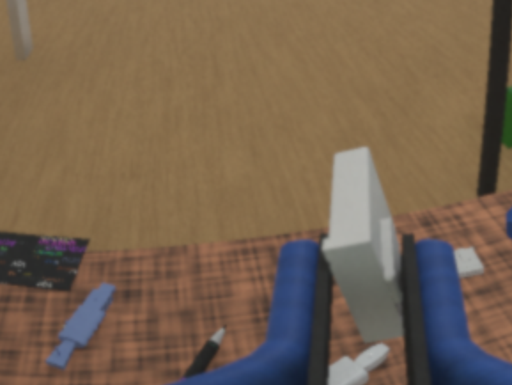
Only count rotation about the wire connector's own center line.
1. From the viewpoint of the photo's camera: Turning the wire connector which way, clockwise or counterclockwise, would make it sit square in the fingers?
clockwise
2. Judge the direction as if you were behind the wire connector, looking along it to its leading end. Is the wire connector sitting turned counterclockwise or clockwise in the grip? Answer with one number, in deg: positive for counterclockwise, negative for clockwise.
15
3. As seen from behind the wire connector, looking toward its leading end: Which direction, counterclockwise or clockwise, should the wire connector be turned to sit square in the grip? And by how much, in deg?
15° clockwise
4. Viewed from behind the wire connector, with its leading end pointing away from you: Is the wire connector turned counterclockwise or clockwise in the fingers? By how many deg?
15° counterclockwise
